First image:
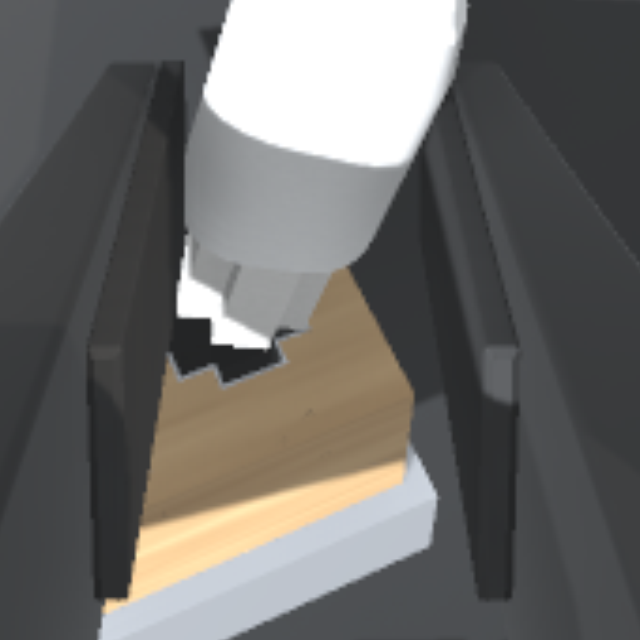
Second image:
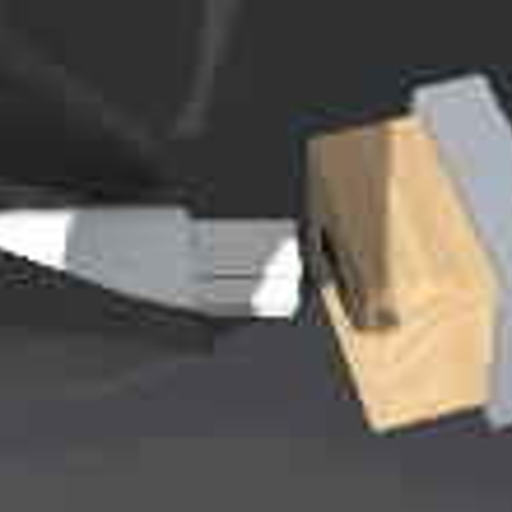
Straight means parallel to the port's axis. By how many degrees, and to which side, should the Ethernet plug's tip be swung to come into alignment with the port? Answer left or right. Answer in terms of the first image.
11 degrees, right

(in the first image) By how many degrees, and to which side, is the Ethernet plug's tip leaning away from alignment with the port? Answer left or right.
11 degrees, left

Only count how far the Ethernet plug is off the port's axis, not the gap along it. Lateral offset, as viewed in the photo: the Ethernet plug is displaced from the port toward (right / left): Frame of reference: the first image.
Right

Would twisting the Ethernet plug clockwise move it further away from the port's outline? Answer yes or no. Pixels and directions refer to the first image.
Yes

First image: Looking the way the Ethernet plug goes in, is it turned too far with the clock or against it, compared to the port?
With it

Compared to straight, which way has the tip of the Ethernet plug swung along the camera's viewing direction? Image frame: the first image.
Away from the camera

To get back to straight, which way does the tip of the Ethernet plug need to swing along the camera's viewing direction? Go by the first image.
Toward the camera

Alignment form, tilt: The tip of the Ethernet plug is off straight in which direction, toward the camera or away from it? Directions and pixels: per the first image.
The tip is off straight by 5° away from the camera.
